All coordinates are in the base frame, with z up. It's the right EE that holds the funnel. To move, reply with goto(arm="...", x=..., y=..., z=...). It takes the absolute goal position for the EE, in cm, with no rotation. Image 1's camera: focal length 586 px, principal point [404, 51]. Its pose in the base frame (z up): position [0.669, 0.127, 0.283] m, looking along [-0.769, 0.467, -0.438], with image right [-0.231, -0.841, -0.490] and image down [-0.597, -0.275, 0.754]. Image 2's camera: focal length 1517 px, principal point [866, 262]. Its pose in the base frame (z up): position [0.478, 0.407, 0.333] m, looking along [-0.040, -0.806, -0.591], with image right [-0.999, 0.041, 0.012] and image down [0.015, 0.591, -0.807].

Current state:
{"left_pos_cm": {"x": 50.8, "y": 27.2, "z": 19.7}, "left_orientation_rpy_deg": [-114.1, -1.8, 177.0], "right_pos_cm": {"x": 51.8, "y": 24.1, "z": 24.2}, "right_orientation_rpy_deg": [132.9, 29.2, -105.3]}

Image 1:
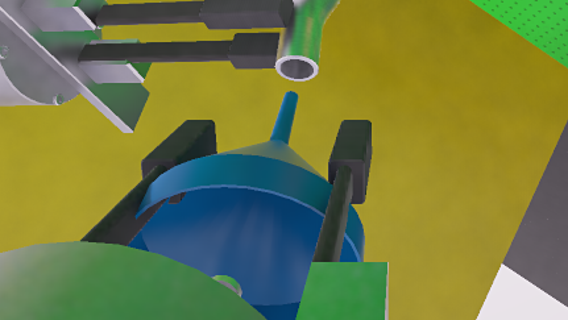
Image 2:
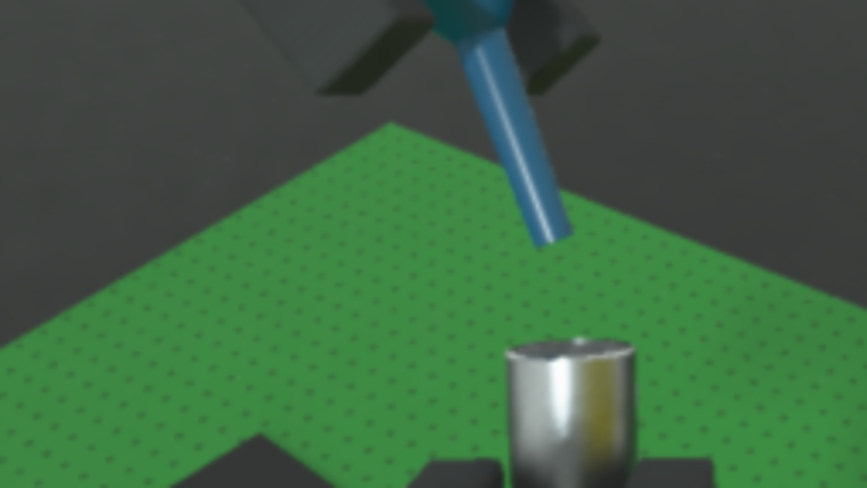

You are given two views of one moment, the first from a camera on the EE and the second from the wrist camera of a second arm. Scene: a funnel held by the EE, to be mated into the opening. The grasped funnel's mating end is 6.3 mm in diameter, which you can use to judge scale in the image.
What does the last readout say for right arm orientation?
[132.9, 29.2, -105.3]
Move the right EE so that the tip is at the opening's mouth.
goto(arm="right", x=51.6, y=24.8, z=23.1)
